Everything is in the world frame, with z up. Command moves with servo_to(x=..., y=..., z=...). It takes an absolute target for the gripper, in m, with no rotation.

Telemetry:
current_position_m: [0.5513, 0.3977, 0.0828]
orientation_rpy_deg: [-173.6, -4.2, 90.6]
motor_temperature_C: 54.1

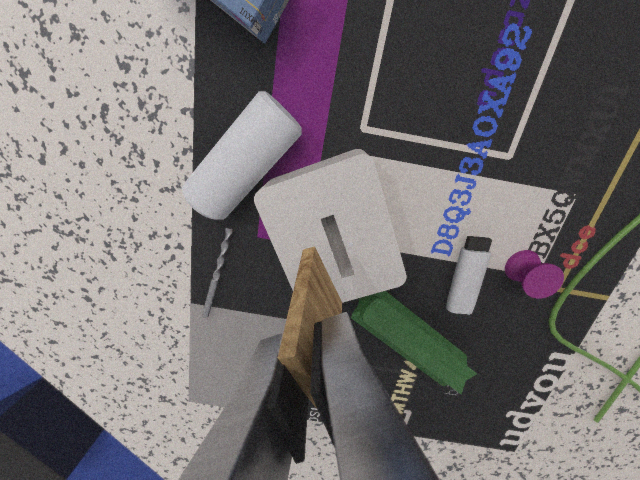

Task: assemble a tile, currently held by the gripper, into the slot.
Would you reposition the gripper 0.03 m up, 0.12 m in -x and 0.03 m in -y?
servo_to(x=0.4313, y=0.3677, z=0.1128)
